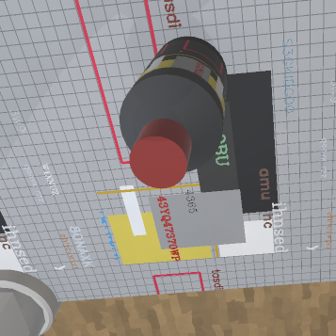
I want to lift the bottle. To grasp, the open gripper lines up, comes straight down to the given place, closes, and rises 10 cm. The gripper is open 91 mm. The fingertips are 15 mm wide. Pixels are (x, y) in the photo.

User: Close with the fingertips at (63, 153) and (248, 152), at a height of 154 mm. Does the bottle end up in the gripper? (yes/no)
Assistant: yes
